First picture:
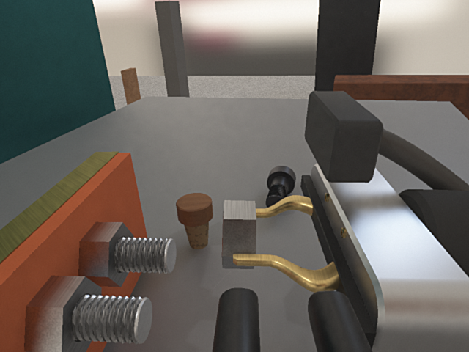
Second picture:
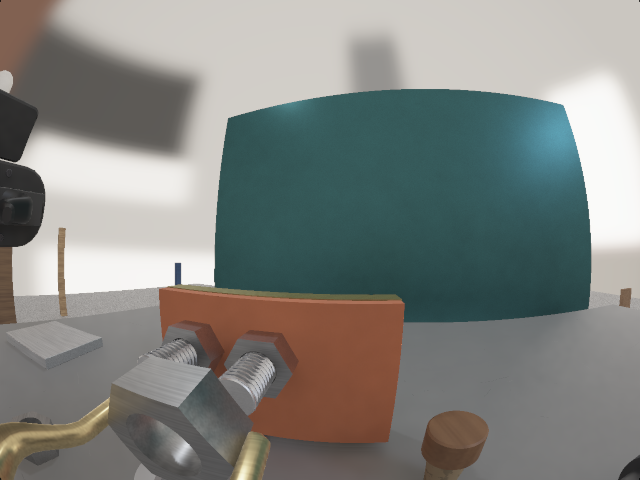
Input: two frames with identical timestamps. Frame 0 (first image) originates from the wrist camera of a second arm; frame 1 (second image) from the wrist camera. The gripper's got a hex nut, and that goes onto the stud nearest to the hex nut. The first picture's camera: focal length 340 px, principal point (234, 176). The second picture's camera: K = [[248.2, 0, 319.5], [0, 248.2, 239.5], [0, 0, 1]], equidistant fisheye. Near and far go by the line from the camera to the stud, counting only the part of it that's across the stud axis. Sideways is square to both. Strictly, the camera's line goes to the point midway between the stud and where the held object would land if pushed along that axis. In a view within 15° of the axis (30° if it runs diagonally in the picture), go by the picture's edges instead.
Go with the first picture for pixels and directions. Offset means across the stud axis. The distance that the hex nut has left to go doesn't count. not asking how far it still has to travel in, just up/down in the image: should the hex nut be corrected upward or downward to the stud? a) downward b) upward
a
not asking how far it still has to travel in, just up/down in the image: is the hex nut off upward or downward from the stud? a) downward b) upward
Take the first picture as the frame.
b
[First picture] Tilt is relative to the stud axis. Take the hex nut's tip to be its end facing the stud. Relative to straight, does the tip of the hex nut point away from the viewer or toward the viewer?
toward
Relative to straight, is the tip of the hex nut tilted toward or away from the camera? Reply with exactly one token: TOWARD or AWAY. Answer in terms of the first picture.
TOWARD
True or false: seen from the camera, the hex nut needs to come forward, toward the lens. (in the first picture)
False
